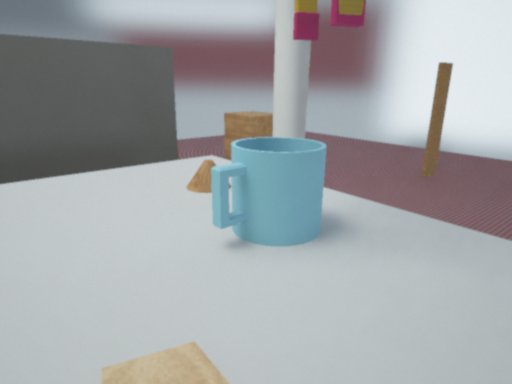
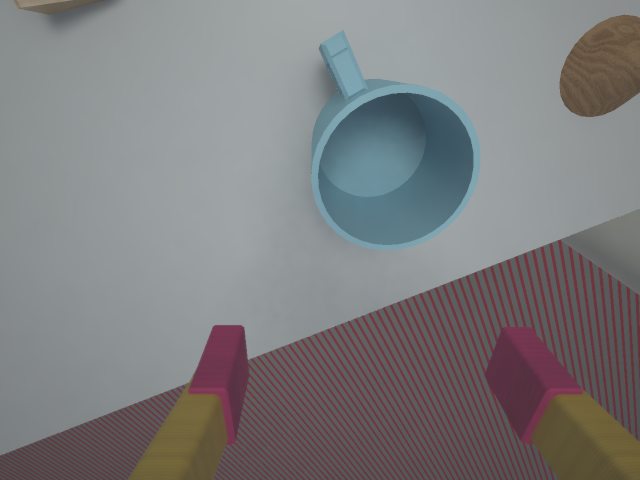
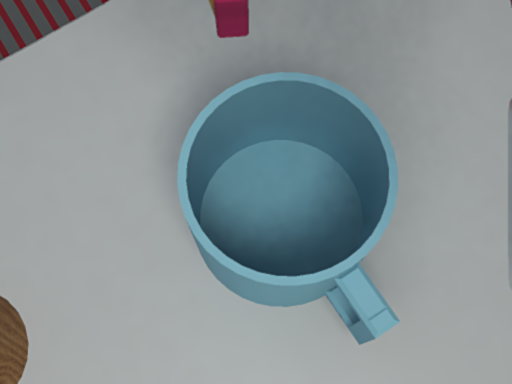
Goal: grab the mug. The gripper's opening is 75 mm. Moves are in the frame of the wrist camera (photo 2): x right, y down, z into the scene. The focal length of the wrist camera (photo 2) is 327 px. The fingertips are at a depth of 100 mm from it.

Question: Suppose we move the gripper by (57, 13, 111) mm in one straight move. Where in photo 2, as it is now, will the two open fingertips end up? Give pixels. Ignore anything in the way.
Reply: (374, 313) and (489, 313)

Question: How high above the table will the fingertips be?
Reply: 83 mm

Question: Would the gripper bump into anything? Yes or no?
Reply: No

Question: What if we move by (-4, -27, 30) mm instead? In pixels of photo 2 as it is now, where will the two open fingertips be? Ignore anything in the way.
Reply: (254, 255) and (442, 258)

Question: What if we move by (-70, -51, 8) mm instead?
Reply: (39, 186) and (270, 191)

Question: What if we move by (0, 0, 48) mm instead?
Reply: (271, 315) and (436, 316)

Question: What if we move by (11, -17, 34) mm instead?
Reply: (292, 280) and (475, 282)
